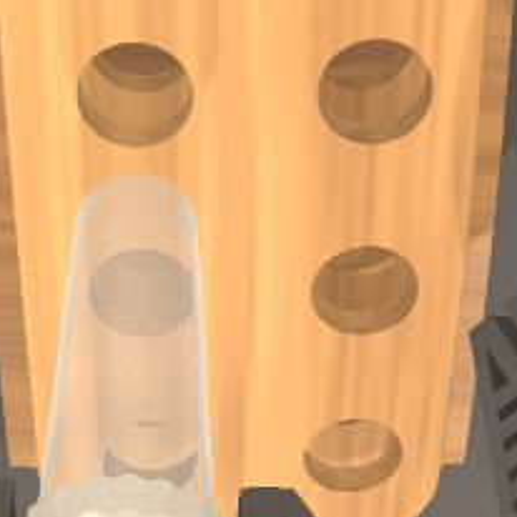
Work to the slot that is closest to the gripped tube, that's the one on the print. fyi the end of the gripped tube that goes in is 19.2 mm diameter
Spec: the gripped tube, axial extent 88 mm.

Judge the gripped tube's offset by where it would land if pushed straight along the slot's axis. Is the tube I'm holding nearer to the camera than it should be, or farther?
It's farther than it should be.

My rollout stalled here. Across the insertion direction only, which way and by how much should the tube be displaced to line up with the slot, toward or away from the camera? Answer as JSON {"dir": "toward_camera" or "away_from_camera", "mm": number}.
{"dir": "toward_camera", "mm": 13}

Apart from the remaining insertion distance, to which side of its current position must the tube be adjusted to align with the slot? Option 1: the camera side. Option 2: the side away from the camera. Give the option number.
1

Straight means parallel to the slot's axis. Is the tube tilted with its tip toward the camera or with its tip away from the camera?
It's tilted 6° with its tip away from the camera.

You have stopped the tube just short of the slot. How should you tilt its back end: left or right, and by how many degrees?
Left, 2°

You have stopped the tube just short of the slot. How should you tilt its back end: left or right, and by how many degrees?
Left, 2°

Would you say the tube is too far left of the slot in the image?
No

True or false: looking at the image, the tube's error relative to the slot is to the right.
True
